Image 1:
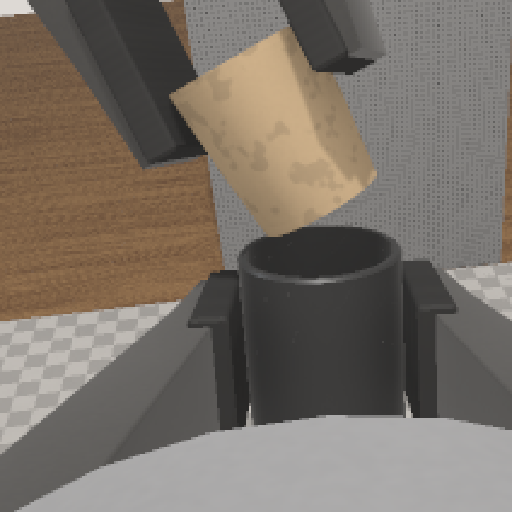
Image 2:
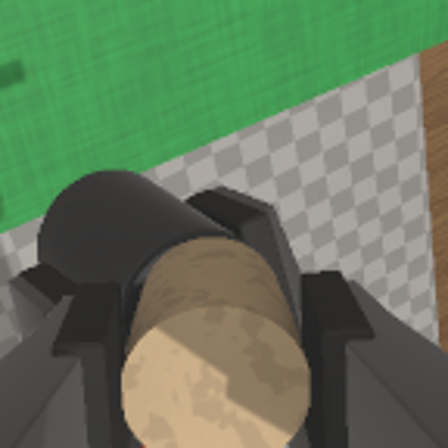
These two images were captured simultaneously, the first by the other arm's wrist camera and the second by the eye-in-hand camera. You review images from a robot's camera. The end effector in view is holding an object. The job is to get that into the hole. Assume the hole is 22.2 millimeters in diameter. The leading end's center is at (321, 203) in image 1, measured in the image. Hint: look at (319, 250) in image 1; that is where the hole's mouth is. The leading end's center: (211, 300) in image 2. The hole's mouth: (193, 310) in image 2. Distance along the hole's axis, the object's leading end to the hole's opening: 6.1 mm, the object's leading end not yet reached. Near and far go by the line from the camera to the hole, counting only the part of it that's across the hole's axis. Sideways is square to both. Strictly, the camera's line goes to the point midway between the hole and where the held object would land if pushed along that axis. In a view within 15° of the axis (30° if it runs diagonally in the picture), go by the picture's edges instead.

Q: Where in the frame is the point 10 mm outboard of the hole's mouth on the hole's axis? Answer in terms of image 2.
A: (226, 337)
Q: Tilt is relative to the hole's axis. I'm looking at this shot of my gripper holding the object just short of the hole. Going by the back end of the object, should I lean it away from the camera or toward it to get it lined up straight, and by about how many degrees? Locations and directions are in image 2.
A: Away from the camera, 19°
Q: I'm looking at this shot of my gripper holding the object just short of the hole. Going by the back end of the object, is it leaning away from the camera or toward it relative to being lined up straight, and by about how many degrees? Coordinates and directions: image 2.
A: Toward the camera, 19°
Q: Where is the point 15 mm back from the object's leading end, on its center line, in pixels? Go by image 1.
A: (271, 116)
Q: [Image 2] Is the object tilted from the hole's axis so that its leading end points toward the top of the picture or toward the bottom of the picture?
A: up
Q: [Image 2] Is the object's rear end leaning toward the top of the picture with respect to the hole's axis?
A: no
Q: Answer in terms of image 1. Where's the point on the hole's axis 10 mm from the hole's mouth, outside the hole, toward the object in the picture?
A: (315, 185)
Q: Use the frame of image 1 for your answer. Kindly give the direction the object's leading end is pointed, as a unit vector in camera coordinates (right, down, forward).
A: [0.48, 0.84, 0.24]
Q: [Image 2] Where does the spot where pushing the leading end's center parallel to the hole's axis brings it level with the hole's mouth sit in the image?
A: (191, 285)
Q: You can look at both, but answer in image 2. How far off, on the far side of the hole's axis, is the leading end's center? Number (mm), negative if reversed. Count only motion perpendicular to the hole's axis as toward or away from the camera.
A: -3.0
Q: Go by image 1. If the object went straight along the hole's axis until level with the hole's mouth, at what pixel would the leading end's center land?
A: (323, 241)
